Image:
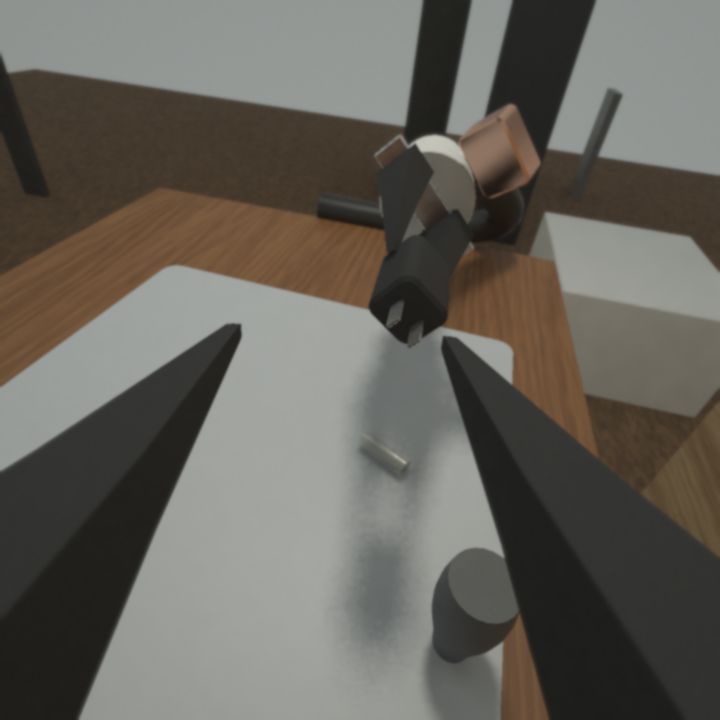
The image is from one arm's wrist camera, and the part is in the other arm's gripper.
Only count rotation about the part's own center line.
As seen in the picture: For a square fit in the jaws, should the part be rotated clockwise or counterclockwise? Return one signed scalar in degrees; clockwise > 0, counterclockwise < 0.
+6
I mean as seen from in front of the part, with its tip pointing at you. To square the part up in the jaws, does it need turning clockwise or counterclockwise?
clockwise
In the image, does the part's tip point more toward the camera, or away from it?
toward
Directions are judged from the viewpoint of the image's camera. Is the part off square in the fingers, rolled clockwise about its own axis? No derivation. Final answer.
no
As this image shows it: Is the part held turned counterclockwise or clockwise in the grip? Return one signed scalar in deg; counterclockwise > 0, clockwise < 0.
+6
